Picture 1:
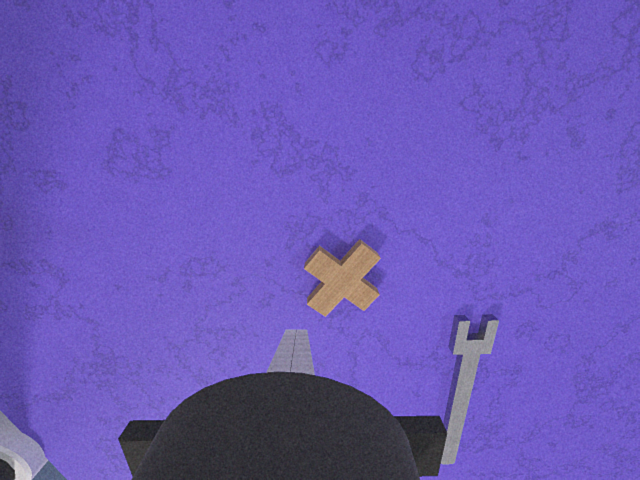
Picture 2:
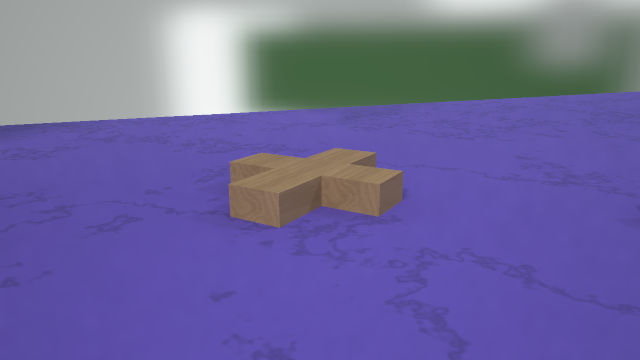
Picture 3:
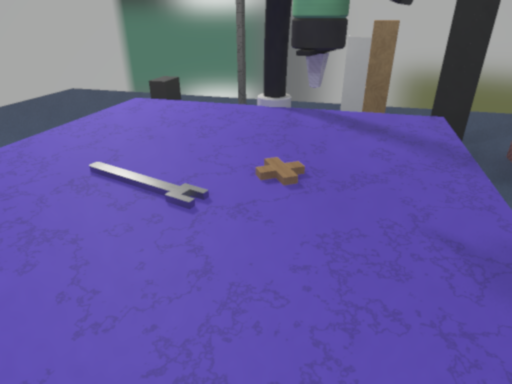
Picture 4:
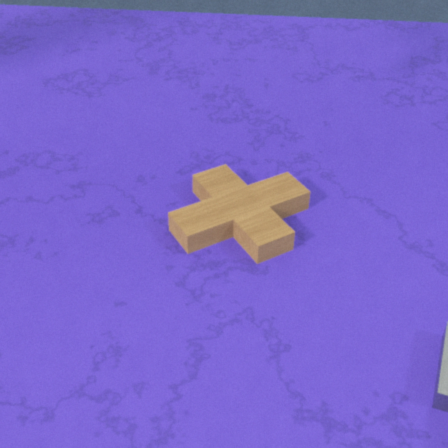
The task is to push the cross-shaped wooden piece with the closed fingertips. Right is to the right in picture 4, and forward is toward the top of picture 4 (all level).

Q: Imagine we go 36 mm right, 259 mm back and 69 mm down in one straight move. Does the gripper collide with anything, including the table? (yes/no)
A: no
